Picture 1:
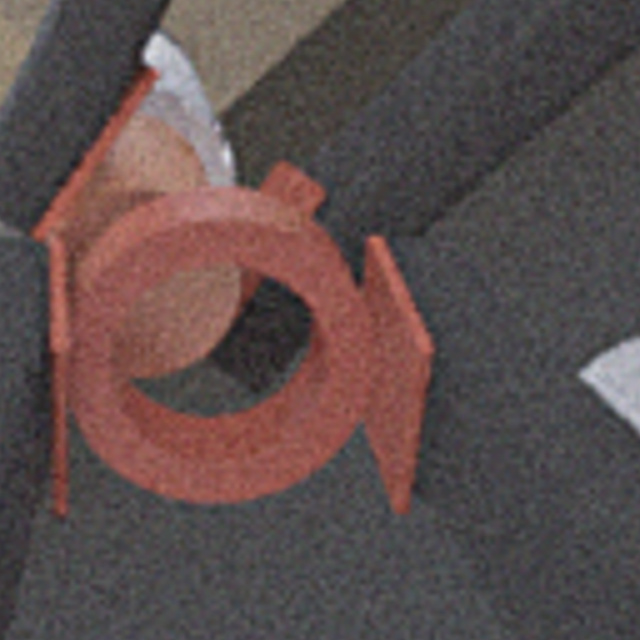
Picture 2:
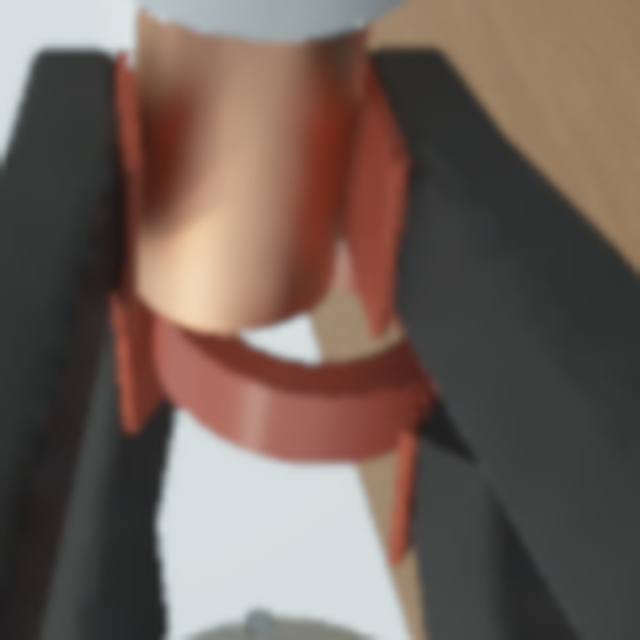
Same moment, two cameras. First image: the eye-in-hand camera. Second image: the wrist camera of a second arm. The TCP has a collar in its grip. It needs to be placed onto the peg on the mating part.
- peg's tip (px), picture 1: [141, 285]
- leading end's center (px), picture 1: [210, 325]
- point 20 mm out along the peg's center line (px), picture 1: [153, 359]
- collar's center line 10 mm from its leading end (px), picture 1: [218, 365]
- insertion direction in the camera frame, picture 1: [0.01, -0.36, 0.93]
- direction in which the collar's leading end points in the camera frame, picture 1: [0.04, -0.39, 0.92]
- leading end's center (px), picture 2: [312, 281]
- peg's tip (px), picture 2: [230, 261]
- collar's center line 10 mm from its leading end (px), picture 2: [302, 350]
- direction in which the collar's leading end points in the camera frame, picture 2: [0.00, -0.77, -0.64]
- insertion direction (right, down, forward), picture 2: [0.00, -0.80, -0.60]
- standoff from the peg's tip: 1.6 mm
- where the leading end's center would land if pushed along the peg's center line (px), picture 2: [313, 268]
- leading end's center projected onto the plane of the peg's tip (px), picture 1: [209, 320]
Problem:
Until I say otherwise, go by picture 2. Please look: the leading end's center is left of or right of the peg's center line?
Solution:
right
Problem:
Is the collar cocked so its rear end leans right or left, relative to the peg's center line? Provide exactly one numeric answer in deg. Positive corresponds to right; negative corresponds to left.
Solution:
0
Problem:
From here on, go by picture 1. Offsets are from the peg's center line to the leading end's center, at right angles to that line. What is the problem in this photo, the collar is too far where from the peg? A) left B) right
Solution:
B
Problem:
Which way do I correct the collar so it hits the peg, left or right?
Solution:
left
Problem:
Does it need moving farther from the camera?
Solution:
No.
